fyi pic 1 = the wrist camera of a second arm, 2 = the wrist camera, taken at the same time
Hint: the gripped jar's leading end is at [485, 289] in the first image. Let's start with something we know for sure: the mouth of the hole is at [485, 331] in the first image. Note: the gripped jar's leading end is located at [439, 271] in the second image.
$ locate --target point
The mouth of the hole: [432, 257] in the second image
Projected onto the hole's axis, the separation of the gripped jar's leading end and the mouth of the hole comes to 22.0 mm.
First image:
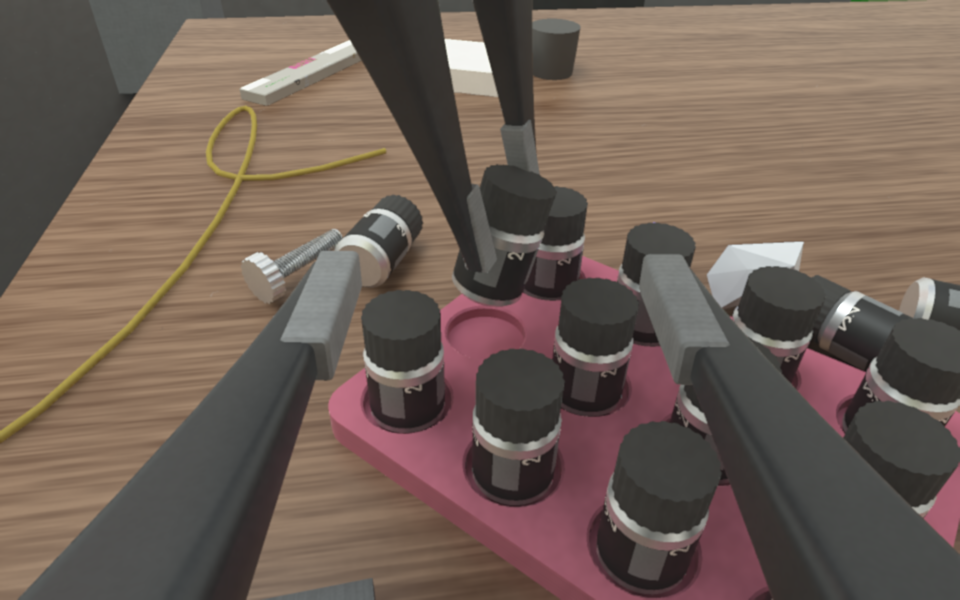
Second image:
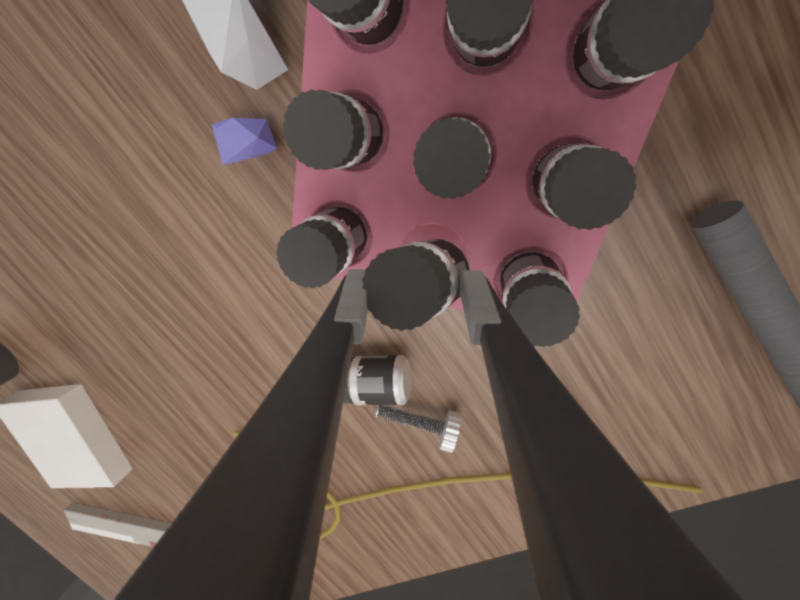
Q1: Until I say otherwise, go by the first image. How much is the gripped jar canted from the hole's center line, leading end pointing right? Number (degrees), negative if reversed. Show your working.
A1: Leading end at [485, 289]
30 mm back along its center line: [512, 207]
If it were straight, that would be at [487, 208]
The difference has a component of 24.8 px right
At about 3.39 px/mm, that's 24.8 / 3.39 = 7.3 mm
Its rear end leans asin(7.3 / 30) = 14° that way, so its leading end points left
=> -14
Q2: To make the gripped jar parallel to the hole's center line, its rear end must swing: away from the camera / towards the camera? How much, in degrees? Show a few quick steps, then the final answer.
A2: If it were straight, the gripped jar would be seen about 53° from end-on
It's seen about 59° from end-on
Its rear end leans 59 - 53 = 6° away from the camera, so its leading end points towards the camera
=> towards, 6°
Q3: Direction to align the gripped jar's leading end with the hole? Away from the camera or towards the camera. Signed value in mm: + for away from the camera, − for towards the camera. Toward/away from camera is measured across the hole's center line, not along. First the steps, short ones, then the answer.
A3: The first image: leading end at [485, 289], hole at [485, 331]
The second image: leading end at [439, 271], hole at [432, 257]
Let g be the gap along the axis, d the offset away from the first image's camera, and s the offset to the right in the first image
s ≈ -0.5 mm
In the first image it looks 13.4 mm out along the axis: 0.75 g + 0.66 d = 13.4
In the second image it looks 3.9 mm across the axis (right is positive): -0.73 d - 0.69 s = 3.9
Solving: g = 22.2 mm, d = -4.9 mm
=> 4.9
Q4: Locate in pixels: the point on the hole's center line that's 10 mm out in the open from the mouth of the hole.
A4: [486, 308]
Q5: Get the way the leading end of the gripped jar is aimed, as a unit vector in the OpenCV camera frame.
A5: [-0.26, 0.81, 0.53]
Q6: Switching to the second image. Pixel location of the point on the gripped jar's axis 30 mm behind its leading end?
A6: [410, 285]
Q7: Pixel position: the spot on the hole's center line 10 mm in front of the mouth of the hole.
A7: [429, 264]
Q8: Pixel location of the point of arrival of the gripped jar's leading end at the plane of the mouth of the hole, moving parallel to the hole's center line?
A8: [444, 254]
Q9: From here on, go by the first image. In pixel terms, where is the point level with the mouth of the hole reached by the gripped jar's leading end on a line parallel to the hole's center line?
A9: [484, 340]
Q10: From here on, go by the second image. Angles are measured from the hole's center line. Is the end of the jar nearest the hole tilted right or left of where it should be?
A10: right
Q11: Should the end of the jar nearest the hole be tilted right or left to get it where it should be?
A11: left
